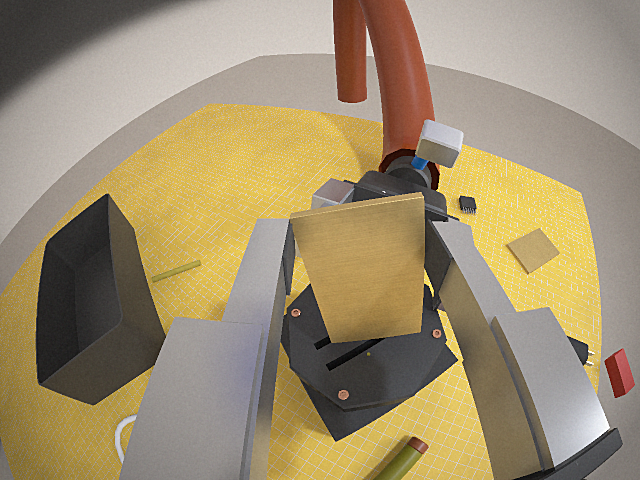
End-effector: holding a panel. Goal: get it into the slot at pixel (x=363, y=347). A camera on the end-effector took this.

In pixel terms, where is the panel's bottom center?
(375, 335)
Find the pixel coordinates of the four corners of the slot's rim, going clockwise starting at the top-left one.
(325, 364), (395, 323), (399, 329), (329, 371)
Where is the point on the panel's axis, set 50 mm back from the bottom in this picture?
(365, 265)
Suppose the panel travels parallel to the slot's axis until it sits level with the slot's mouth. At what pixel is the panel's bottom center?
(373, 343)
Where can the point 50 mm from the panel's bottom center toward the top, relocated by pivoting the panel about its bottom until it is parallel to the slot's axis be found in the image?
(386, 290)
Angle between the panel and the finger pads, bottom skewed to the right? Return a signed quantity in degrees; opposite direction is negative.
13
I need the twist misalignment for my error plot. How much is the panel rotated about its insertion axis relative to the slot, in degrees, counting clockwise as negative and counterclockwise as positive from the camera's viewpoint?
-29°
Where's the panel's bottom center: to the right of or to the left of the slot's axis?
right
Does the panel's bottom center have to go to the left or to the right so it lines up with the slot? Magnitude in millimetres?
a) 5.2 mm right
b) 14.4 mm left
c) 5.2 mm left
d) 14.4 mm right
c
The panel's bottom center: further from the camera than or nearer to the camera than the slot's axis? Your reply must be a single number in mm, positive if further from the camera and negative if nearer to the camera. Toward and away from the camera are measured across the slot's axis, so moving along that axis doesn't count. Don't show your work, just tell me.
3.2
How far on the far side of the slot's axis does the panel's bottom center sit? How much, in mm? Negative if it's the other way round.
3.2
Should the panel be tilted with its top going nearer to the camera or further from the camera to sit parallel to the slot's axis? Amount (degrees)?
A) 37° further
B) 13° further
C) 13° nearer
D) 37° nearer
C
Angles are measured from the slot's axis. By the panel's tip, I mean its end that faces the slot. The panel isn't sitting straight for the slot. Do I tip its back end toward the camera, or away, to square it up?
Toward
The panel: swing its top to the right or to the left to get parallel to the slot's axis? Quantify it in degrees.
right, 11°
